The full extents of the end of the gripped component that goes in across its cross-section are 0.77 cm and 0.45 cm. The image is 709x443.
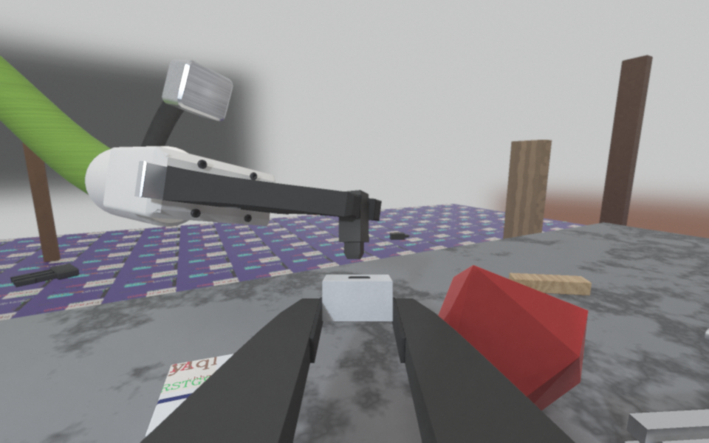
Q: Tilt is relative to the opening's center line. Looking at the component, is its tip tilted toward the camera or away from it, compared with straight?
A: toward
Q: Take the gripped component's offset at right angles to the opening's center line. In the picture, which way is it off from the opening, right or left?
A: left
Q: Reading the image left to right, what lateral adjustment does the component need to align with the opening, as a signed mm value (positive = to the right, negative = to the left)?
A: +2.2 mm
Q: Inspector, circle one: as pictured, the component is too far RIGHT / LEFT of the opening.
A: Left
